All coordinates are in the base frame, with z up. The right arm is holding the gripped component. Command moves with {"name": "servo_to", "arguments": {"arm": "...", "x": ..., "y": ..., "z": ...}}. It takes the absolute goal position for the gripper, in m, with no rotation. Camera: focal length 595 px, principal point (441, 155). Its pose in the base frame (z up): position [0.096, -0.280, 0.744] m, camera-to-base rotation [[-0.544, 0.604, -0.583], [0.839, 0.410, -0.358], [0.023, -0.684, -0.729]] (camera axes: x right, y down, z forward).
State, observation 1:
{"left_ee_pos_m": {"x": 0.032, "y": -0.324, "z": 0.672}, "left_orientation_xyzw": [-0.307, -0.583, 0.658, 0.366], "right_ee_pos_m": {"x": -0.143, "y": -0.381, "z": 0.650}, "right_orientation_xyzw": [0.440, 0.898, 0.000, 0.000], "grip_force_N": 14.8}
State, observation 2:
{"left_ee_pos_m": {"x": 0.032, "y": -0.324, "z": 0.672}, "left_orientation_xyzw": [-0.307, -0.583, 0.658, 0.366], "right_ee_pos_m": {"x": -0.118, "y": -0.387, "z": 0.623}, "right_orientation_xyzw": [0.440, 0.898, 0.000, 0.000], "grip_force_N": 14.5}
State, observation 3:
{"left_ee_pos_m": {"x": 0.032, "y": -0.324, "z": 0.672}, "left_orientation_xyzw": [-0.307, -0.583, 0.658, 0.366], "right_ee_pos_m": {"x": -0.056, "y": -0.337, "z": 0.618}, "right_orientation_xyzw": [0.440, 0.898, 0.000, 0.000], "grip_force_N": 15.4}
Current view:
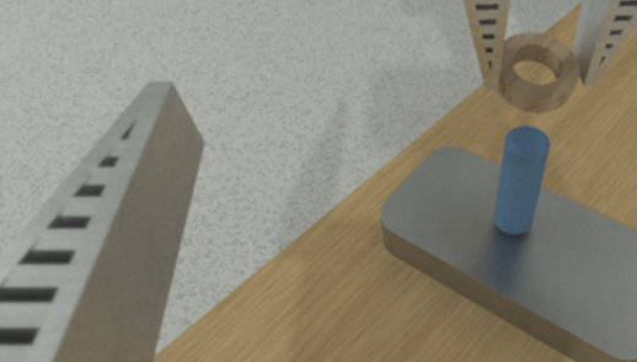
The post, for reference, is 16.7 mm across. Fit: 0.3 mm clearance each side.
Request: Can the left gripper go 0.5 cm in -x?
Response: {"name": "servo_to", "arguments": {"arm": "left", "x": 0.027, "y": -0.324, "z": 0.672}}
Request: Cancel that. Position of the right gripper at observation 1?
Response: {"x": -0.143, "y": -0.381, "z": 0.650}
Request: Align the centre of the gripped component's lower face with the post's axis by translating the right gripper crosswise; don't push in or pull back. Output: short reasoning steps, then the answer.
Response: Now at {"x": -0.056, "y": -0.337, "z": 0.618}
Move by {"x": 0.005, "y": 0.004, "z": 0.000}
x: -0.056 + 0.005 = -0.051
y: -0.337 + 0.004 = -0.333
z: 0.618 + 0.000 = 0.618
Answer: {"name": "servo_to", "arguments": {"arm": "right", "x": -0.051, "y": -0.333, "z": 0.618}}
